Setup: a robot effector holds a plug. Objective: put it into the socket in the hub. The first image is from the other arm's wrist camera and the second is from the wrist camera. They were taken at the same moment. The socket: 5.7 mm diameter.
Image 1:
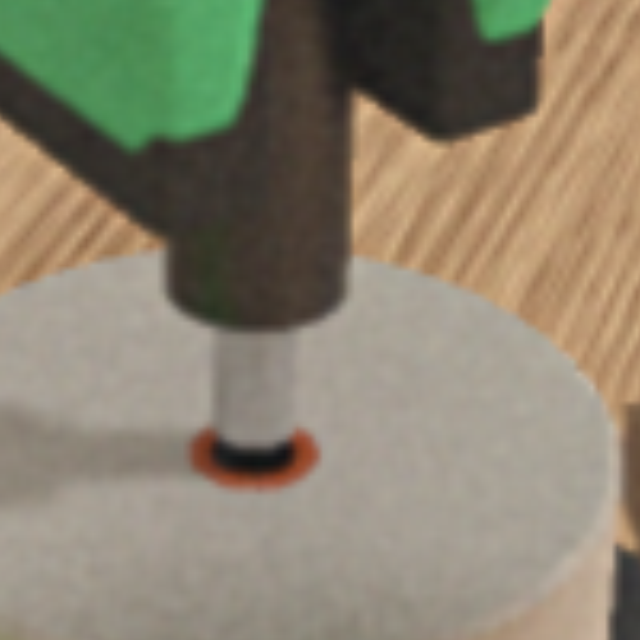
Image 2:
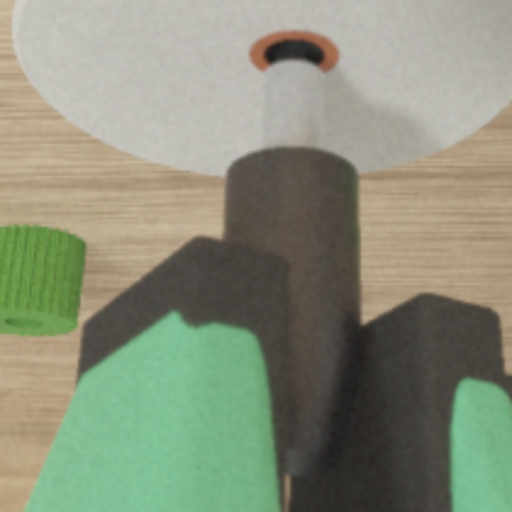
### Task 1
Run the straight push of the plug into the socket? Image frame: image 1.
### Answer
Yes. It's lined up and straight, so slide it straight in.
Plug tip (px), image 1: (254, 432)
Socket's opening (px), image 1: (253, 453)
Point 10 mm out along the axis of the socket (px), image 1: (255, 319)
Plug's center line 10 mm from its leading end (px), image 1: (255, 297)
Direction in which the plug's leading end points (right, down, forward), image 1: [-0.01, 0.85, 0.52]
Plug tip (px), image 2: (293, 69)
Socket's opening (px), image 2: (294, 55)
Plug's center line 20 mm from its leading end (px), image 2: (290, 277)
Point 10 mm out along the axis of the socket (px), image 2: (293, 151)
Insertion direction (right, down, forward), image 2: [0.00, -0.81, 0.58]
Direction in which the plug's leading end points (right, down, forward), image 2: [0.00, -0.81, 0.58]
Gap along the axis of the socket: 1.6 mm
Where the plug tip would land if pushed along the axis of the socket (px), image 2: (293, 55)
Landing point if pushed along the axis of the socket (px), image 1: (254, 452)
